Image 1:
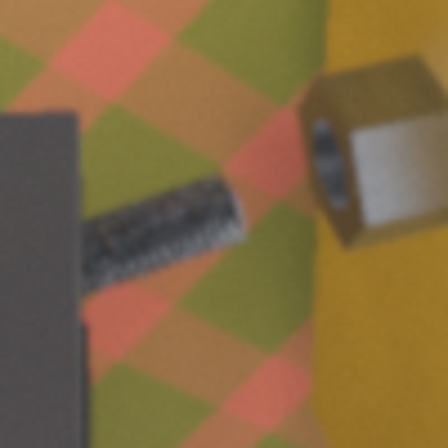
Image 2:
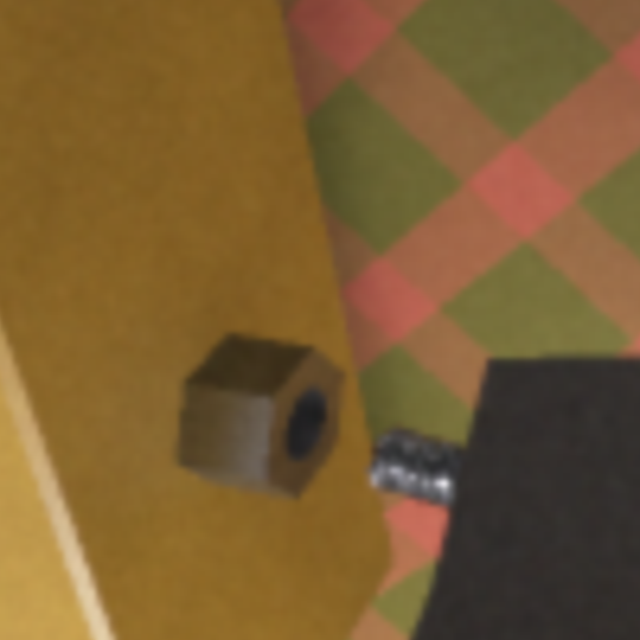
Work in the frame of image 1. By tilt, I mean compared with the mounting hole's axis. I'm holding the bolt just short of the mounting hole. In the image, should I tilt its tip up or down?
Down

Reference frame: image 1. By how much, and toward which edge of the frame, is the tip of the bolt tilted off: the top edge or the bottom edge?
6° toward the top edge

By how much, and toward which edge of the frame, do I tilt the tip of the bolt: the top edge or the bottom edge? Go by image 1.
6° toward the bottom edge

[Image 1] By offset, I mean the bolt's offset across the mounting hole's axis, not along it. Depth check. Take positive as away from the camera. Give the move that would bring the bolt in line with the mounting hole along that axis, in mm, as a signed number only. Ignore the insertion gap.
+2

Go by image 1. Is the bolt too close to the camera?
Yes.

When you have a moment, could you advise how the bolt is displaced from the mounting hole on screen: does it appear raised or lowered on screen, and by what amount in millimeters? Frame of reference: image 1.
Lowered, 1 mm

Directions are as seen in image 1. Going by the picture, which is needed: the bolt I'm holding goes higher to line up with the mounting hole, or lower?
higher
